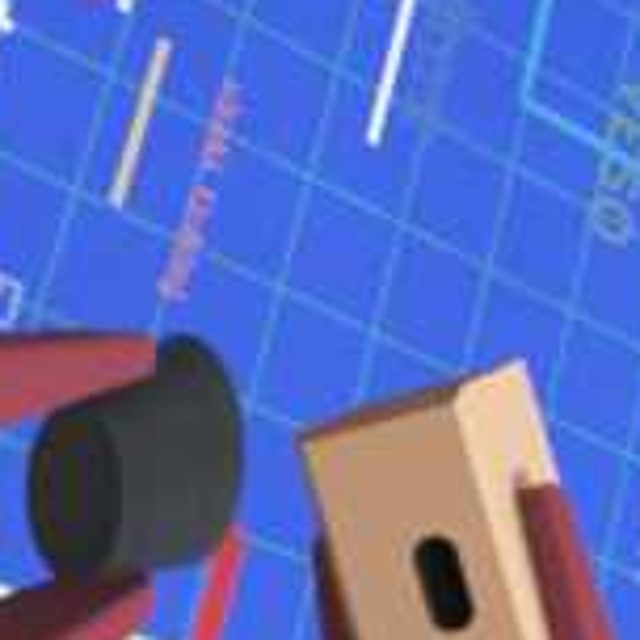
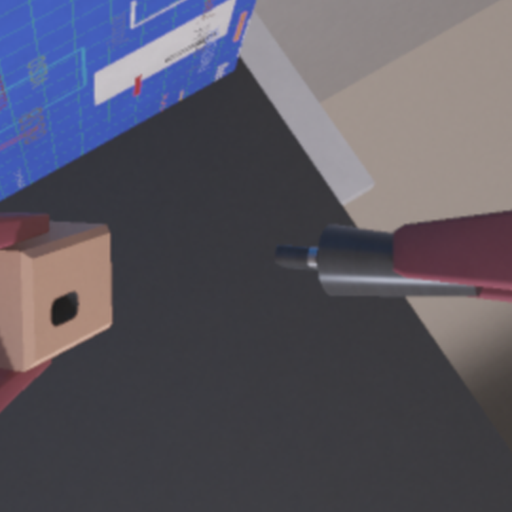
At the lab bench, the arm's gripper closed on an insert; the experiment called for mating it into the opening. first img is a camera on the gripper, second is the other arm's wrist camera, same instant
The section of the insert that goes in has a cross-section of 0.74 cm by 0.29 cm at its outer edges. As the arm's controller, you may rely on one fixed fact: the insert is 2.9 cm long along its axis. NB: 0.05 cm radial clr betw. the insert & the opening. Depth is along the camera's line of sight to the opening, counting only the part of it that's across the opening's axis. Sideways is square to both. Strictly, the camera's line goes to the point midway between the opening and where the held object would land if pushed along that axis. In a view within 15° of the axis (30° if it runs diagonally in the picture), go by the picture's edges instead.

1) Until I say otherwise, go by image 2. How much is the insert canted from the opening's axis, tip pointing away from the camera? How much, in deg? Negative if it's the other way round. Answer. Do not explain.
0
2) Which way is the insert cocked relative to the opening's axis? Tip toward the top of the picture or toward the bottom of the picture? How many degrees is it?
0 deg
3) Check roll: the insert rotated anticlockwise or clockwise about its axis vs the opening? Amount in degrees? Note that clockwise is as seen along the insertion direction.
18 deg clockwise
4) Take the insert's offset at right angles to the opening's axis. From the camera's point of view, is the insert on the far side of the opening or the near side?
The far side
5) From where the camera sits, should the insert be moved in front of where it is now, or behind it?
in front
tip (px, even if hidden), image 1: (215, 436)
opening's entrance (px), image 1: (443, 584)
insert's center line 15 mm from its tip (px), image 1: (146, 463)
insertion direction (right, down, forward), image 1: [0.31, -0.01, 0.95]
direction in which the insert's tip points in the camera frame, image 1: [0.31, -0.02, 0.95]
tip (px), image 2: (281, 256)
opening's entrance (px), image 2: (65, 308)
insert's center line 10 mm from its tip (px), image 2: (346, 261)
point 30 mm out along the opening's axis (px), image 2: (254, 328)
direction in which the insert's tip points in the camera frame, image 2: [-0.87, -0.03, 0.48]
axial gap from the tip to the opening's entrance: 28.0 mm
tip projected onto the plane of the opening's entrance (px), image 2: (120, 245)
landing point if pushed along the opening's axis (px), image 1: (318, 398)
